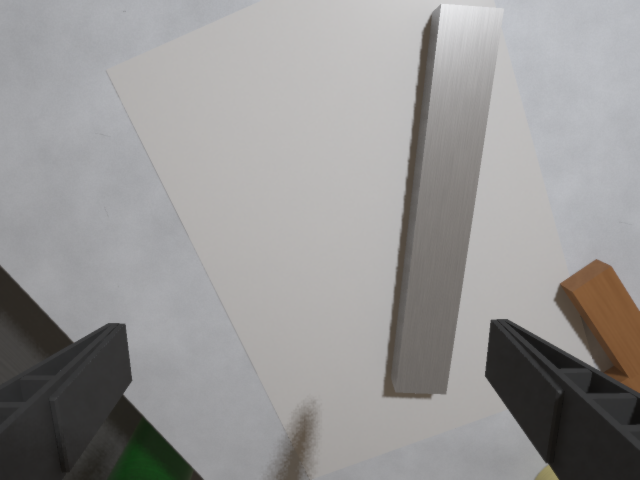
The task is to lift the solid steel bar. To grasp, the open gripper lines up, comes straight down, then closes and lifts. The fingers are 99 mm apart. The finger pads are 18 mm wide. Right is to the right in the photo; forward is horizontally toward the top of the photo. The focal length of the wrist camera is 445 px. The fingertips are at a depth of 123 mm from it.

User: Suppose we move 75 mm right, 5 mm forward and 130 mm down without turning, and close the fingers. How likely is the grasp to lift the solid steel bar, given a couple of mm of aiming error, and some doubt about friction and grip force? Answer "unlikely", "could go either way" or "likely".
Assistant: could go either way

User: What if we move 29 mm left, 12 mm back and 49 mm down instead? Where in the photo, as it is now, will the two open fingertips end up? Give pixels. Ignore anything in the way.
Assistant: (107, 318) and (363, 315)
